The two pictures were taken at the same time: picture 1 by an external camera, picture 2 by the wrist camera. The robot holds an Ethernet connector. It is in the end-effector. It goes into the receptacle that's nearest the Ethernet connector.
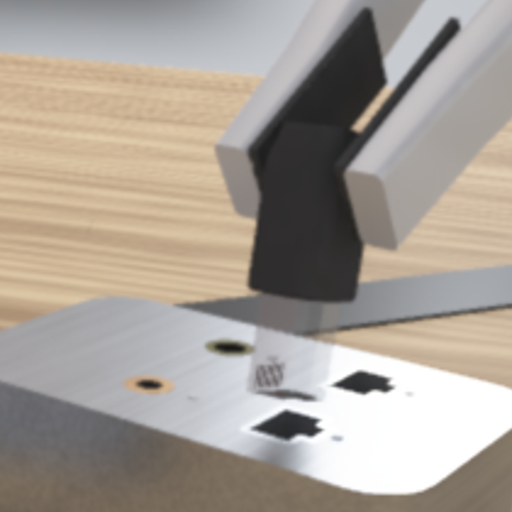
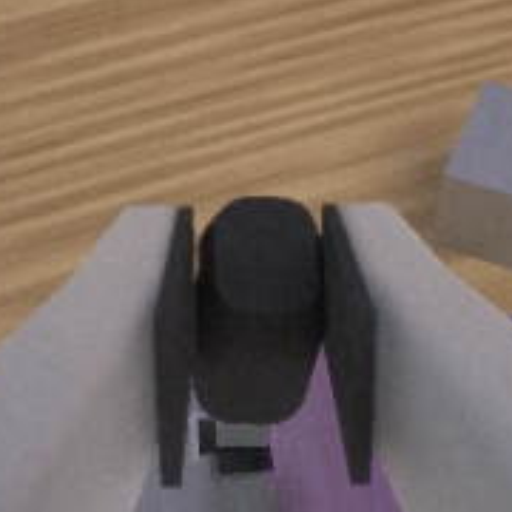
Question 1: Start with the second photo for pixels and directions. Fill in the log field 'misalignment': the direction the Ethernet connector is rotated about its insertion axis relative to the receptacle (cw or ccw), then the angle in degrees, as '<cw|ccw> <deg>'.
cw 5
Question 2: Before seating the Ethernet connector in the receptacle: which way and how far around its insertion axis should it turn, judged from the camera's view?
counterclockwise 5°
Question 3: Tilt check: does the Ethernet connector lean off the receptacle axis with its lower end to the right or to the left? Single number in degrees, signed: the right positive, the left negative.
-4
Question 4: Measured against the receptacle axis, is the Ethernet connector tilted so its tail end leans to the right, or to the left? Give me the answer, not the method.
Right
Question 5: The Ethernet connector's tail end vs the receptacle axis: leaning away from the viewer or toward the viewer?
Toward
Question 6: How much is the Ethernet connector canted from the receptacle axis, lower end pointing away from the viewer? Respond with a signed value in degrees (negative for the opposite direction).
+12
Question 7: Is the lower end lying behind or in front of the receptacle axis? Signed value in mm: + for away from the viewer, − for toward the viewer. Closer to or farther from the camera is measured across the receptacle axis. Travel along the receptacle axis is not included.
+1
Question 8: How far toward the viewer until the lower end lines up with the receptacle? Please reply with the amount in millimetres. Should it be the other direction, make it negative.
+1
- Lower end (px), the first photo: (285, 394)
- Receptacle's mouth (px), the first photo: (287, 424)
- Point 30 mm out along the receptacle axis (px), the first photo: (307, 232)
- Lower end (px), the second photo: (242, 404)
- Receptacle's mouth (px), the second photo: (241, 433)
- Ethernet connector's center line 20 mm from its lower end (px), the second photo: (252, 339)
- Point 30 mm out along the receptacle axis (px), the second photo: (239, 289)
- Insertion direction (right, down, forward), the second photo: [0.01, 0.66, 0.75]
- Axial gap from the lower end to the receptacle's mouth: 5 mm
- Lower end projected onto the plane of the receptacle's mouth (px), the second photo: (242, 425)
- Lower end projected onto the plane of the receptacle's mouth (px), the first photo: (282, 426)
